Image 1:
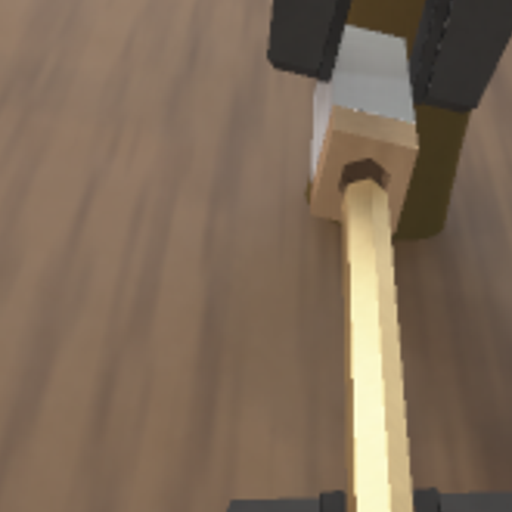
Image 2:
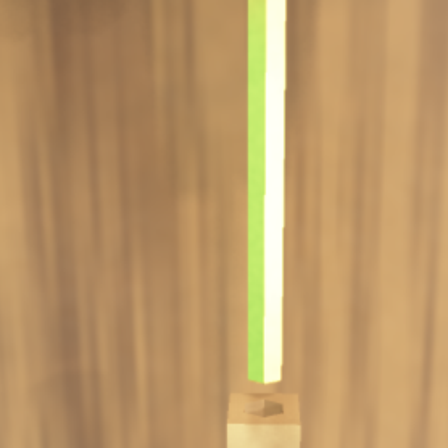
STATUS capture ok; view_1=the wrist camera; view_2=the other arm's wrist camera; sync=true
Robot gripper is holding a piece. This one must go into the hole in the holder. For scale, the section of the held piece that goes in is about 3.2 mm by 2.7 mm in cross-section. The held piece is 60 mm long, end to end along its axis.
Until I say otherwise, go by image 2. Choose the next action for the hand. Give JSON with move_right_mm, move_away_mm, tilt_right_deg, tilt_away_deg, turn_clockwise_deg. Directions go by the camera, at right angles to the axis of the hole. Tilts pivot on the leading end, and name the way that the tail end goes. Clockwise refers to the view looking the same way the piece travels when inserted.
{"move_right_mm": 0.0, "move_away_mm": 0.0, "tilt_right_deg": 0, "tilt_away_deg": 0, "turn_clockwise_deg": 0}
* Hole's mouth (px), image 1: (364, 182)
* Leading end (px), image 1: (364, 198)
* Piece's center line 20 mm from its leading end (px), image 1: (371, 343)
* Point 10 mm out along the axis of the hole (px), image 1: (366, 245)
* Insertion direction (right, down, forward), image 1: [0.03, -0.28, 0.96]
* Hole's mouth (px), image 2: (263, 408)
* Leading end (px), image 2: (264, 378)
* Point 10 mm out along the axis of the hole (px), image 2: (264, 296)
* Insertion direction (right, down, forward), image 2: [0.00, 0.97, 0.26]
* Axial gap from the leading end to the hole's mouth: 3 mm
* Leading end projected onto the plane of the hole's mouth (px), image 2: (264, 408)
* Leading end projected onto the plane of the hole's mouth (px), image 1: (363, 182)
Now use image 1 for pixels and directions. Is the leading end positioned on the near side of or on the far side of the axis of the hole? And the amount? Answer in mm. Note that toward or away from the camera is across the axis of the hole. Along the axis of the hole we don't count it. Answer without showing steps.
0 mm
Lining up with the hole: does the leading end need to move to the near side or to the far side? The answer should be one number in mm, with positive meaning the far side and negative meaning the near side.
0
